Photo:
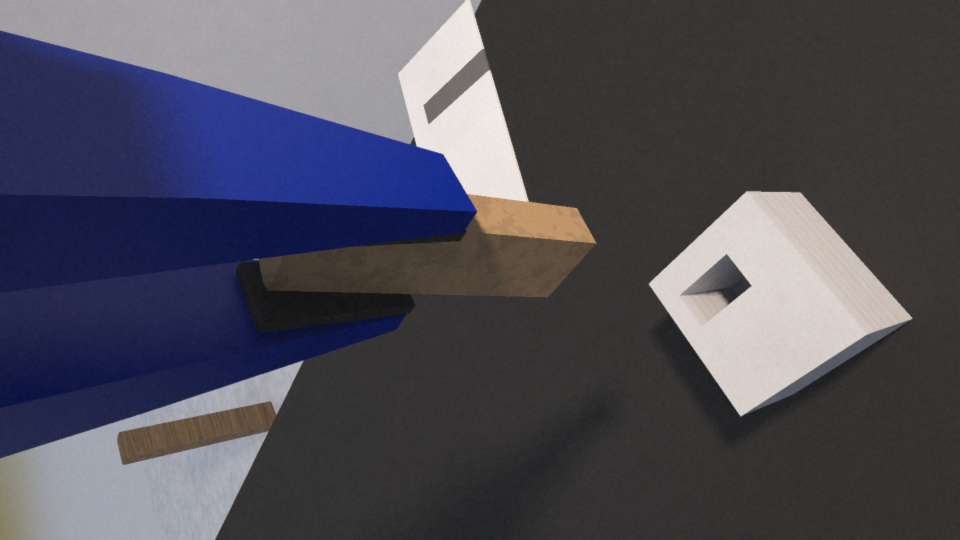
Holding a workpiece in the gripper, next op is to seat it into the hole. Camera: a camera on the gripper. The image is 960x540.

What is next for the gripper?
Tilt the workpiece's back end 6.9° down in the image and 4.5° towards the camera, pivoting on its tip. Shift the workpiece 11 mm down in the image and 5 mm away from the camera. Then guide it straight in.
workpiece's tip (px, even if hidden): [565, 254]
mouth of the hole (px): [713, 291]
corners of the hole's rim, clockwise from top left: [679, 295], [726, 253], [751, 285], [701, 326]
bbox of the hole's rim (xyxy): [679, 253, 751, 326]
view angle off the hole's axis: 30.6°
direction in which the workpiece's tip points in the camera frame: [0.82, 0.04, 0.57]
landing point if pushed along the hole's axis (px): [727, 241]
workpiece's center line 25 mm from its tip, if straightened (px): [452, 262]
